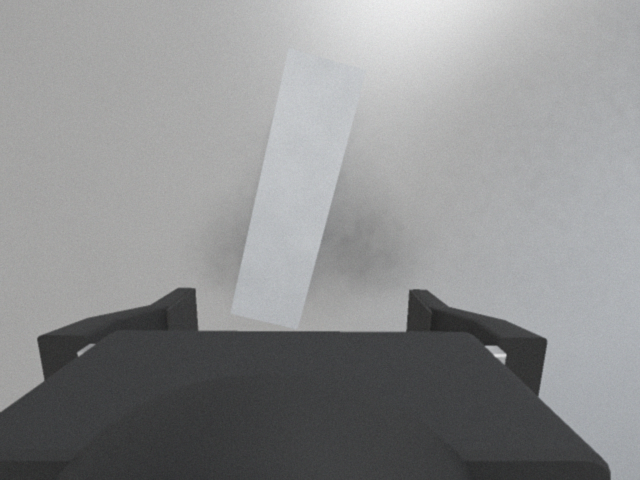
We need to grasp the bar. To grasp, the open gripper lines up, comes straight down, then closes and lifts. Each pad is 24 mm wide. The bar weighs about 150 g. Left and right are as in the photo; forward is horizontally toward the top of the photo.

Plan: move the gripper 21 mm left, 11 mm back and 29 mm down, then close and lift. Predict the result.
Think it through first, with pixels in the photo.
Open fingertips: [184, 306] and [359, 307]
Their height above the table: 13 mm
Way in: clear.
The fingers overlap it by 18 mm from their tips.
Width at the pads: 41 mm
Once gripped, the pads press on it about 5° from head-on.
Weight: about 150 g
Center of mass: [295, 199], 66 mm horizontally from the middle of where it's gripped
The pads can hold that.
Answer: It's held firmly, and lifts cleanly.
